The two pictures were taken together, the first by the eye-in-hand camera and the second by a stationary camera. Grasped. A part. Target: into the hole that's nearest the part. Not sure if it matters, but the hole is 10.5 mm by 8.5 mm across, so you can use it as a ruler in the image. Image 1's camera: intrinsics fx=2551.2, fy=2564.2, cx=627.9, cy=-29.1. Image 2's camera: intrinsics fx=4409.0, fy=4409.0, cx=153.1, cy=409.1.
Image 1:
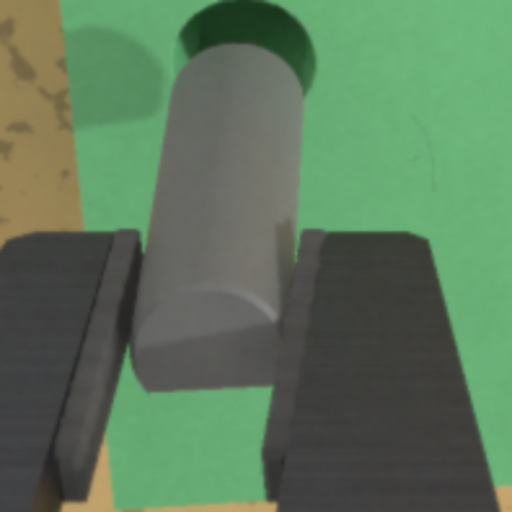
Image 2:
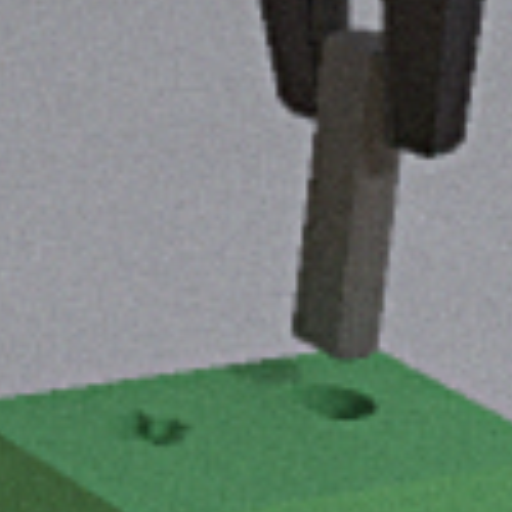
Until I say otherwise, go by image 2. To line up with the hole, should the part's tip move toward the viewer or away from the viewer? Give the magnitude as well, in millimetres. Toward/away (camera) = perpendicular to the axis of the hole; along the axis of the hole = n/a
Toward, 0.1 mm

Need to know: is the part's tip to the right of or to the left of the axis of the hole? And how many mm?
Left, 0.2 mm

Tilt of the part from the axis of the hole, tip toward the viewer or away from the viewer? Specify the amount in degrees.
0 degrees
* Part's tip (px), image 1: (237, 101)
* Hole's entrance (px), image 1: (243, 63)
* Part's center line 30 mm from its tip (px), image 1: (212, 323)
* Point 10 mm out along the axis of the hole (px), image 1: (238, 125)
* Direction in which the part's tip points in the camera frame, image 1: [-0.09, -0.40, 0.91]
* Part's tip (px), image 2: (332, 345)
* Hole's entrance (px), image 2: (327, 401)
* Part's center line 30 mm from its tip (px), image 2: (365, 73)
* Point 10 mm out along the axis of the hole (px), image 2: (338, 312)
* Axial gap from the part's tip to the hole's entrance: 6.2 mm
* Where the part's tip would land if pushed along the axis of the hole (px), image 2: (326, 400)
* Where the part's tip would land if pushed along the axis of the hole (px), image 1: (241, 63)
